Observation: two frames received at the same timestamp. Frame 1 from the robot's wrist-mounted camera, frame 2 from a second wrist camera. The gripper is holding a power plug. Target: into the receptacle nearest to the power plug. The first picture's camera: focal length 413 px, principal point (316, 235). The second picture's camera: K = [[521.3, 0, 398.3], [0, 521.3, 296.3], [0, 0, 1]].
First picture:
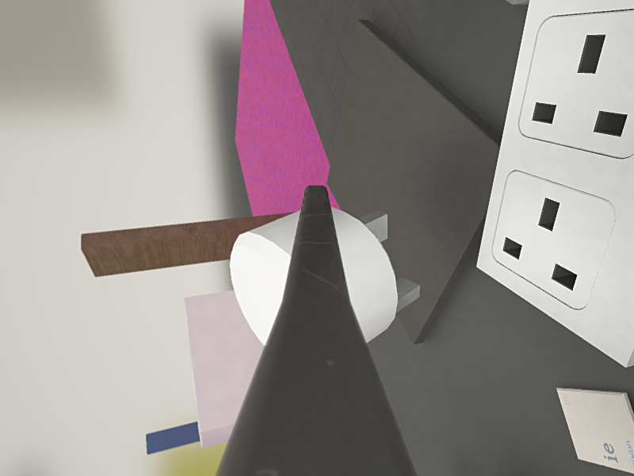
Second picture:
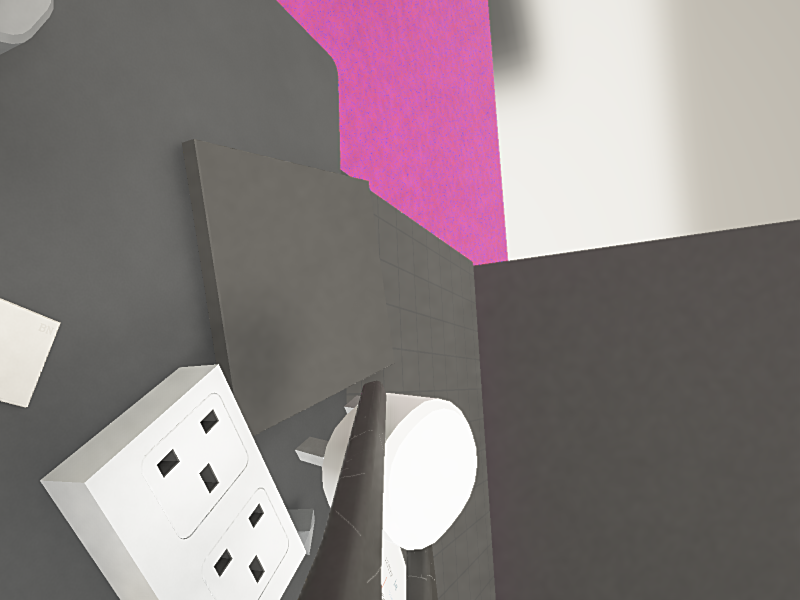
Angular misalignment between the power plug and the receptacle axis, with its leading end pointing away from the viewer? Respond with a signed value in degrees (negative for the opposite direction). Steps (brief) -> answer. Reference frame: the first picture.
If it were straight, the power plug would be seen about 63° from end-on
It's seen about 49° from end-on
Its back end leans 63 - 49 = 14° toward the viewer, so its leading end points away from the viewer
Answer: 14
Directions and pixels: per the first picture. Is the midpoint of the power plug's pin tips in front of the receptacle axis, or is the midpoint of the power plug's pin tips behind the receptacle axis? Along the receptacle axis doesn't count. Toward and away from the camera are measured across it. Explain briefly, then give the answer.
The first picture: leading end at (383, 246), receptacle at (543, 235)
The second picture: leading end at (340, 449), receptacle at (201, 462)
Let g be the gap along the axis, d the offset away from the first picture's camera, and s the offset downward in the first picture
s ≈ -3.9 mm
In the first picture it looks 42.3 mm out along the axis: 0.68 g + 0.73 d + 0.01 s = 42.3
In the second picture it looks -5.1 mm across the axis (down is positive): -0.95 d - 0.31 s = -5.1
Solving: g = 55.1 mm, d = 6.6 mm
Answer: behind
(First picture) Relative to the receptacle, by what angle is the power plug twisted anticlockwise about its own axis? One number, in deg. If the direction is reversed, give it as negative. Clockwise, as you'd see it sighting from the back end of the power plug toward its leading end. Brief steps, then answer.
Across its leading end, its midline runs from (383, 211) to (383, 278)
Matched to the receptacle, that would run from (383, 211) to (383, 278)
So it's rolled about 0°
Answer: 0
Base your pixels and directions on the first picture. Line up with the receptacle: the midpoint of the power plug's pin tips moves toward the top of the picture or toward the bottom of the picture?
down
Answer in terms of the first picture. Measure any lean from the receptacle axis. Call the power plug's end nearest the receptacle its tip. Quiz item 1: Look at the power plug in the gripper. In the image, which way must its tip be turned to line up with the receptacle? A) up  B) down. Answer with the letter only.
B
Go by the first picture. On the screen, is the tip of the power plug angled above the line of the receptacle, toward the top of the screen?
Yes
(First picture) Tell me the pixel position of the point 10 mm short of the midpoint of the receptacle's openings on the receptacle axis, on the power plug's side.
(519, 239)
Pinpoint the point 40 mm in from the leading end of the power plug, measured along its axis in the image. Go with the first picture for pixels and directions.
(276, 304)
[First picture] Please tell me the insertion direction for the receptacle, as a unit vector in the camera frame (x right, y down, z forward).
[0.94, -0.11, 0.31]
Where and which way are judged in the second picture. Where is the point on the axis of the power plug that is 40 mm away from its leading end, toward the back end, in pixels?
(430, 471)
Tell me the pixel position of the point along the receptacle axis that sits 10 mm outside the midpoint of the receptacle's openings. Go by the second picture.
(222, 462)
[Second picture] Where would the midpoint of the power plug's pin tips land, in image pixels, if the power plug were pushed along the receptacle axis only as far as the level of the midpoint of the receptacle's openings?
(214, 448)
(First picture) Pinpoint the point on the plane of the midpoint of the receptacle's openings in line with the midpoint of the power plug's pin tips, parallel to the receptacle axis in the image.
(525, 226)
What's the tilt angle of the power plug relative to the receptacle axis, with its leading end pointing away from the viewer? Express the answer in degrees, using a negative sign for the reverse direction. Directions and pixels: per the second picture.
20
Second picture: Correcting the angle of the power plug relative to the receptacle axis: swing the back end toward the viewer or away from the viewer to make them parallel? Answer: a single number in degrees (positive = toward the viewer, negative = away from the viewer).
-20
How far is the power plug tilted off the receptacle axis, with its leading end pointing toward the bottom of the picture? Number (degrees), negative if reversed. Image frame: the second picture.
-9
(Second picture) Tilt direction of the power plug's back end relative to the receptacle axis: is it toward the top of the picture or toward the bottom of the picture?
down
